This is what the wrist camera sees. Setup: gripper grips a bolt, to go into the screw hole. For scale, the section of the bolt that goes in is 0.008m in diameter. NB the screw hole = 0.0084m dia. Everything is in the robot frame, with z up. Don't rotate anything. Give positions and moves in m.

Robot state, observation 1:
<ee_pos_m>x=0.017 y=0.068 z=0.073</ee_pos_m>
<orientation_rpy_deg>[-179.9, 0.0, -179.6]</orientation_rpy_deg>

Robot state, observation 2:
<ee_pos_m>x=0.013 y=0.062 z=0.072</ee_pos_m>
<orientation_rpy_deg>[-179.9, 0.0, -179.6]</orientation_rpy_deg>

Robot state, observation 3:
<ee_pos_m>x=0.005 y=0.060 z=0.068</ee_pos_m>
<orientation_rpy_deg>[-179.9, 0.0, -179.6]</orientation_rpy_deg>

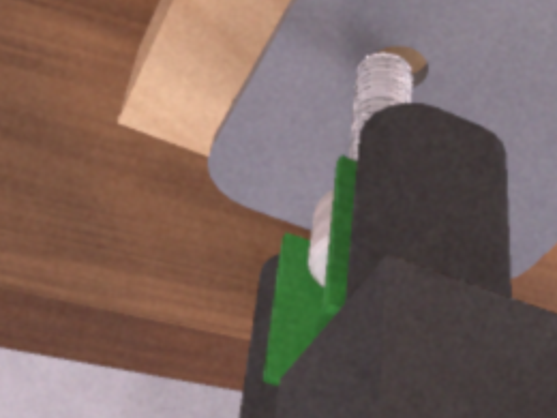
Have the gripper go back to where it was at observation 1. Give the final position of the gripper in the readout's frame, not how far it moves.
x=0.017 y=0.068 z=0.073
